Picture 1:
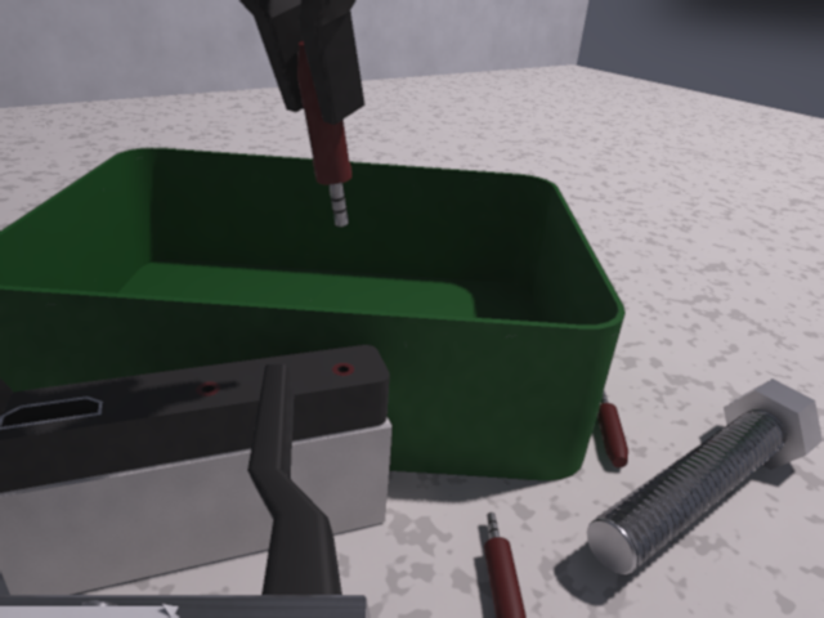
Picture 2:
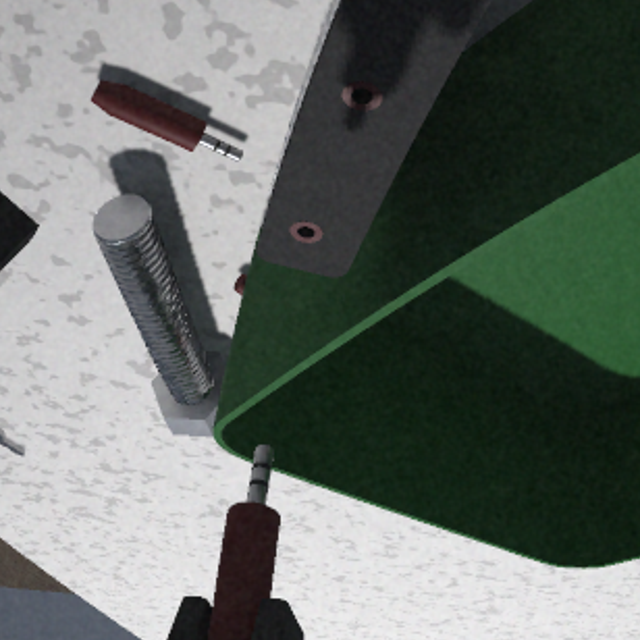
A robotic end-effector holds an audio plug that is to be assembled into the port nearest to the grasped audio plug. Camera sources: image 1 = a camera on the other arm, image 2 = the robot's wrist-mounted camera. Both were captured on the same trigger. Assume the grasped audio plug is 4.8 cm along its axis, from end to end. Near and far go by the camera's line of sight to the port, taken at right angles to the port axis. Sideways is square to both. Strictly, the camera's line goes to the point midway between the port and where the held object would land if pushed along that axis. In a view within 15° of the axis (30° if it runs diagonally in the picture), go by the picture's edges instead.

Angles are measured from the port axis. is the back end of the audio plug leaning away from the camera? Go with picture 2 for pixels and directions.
no
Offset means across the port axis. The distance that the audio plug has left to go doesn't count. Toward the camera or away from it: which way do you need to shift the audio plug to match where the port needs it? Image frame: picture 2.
Away
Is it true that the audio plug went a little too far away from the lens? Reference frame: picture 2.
No
